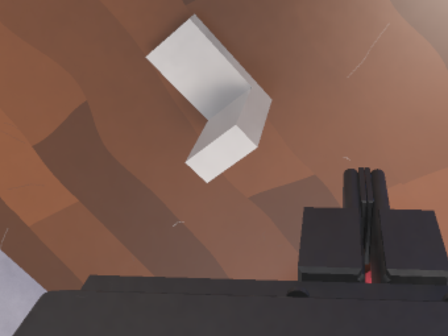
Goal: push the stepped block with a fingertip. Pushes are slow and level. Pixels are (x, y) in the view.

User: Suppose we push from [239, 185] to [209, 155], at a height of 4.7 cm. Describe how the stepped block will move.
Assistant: It slides, and turns clockwise by about 25° (seen from above).
